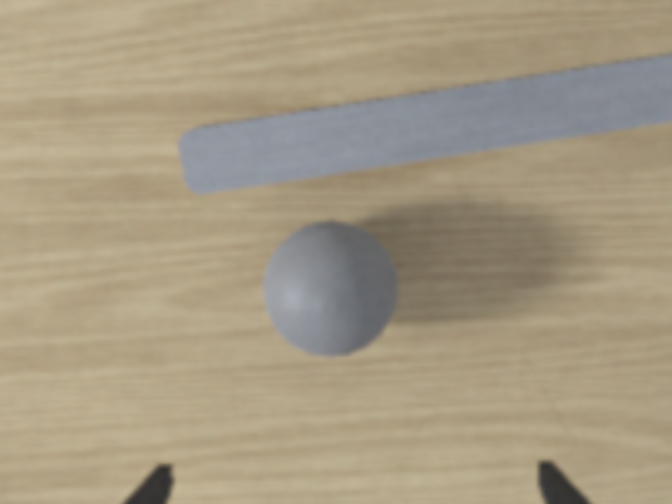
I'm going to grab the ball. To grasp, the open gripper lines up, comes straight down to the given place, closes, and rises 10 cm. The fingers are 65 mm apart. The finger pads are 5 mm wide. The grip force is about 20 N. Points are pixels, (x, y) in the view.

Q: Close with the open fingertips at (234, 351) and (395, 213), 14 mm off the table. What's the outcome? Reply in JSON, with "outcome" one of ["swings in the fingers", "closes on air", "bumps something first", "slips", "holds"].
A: {"outcome": "holds"}
